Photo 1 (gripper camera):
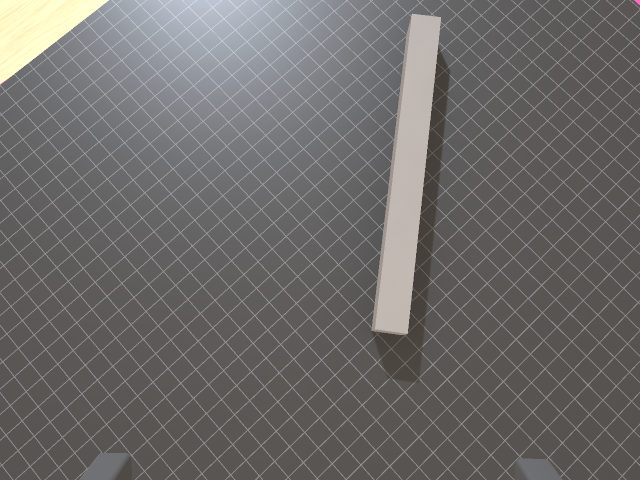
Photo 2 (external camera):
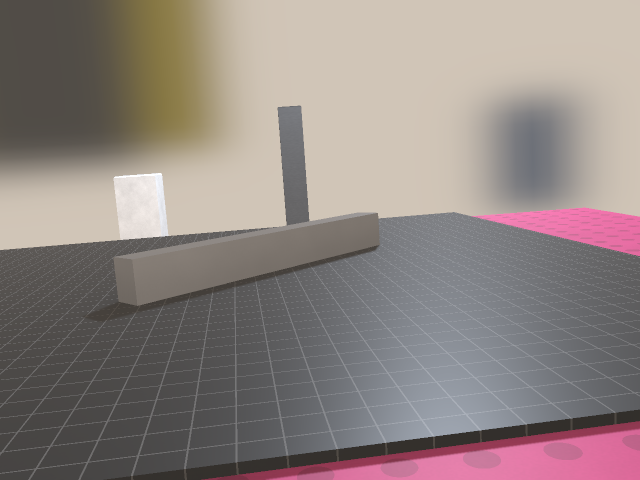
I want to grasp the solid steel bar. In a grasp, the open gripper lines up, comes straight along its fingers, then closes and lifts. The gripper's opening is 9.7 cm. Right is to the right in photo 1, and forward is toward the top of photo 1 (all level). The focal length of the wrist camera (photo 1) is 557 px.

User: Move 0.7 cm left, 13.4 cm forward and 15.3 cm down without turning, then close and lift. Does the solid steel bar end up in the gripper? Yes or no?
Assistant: No
